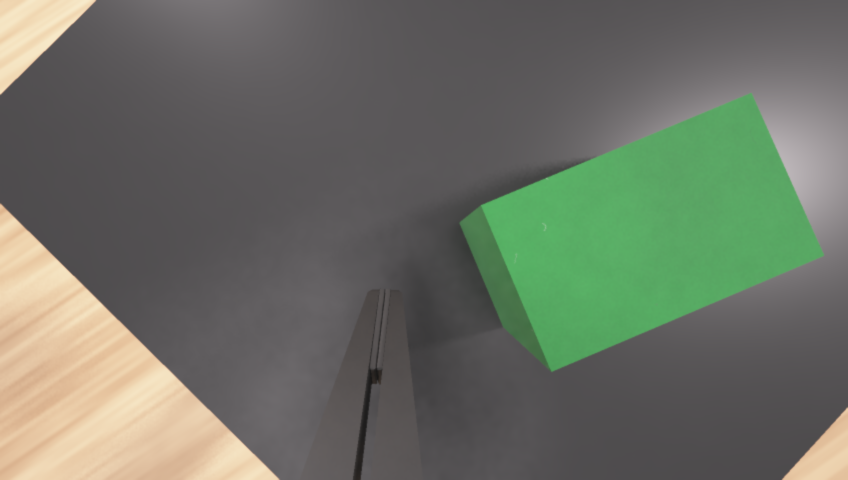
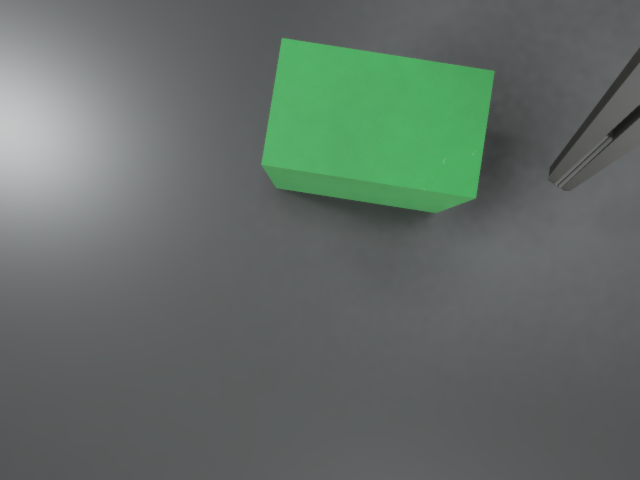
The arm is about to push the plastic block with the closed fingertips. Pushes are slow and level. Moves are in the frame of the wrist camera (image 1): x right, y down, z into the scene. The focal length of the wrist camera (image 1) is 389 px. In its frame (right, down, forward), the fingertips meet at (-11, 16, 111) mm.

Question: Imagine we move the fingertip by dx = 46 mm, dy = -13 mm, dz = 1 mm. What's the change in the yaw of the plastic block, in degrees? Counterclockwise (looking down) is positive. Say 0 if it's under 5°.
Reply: 0

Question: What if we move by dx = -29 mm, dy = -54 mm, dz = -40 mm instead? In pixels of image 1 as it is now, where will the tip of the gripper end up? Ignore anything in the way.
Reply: (203, 35)

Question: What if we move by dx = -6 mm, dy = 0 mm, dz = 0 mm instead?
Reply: (363, 296)
